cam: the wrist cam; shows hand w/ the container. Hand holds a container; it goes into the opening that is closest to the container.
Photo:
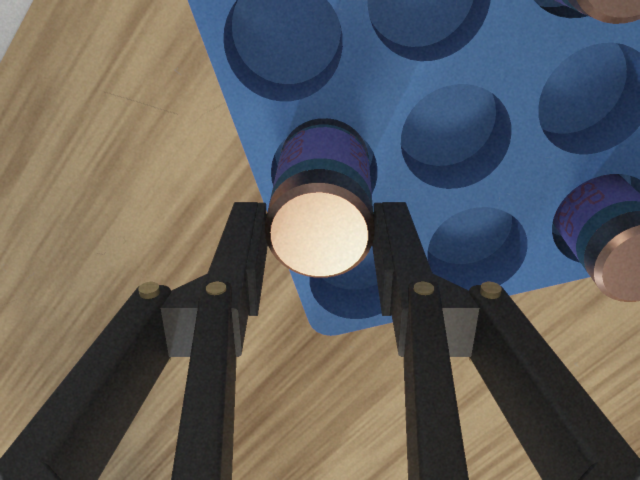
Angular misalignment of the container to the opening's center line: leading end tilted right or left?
Right
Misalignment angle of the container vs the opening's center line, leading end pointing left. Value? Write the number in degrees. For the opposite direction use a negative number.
-2
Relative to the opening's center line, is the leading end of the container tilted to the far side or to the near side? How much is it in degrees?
Near side, 1°
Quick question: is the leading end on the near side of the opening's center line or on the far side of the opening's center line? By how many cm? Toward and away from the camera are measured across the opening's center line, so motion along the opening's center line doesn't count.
Near side, 0.67 cm
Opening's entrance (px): [324, 174]
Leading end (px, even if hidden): [324, 158]
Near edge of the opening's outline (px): [323, 122]
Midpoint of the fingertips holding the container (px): [319, 222]
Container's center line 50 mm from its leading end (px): [319, 226]
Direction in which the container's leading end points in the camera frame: [0.04, -0.52, 0.85]
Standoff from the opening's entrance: 0.07 cm
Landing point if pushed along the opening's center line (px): [324, 157]
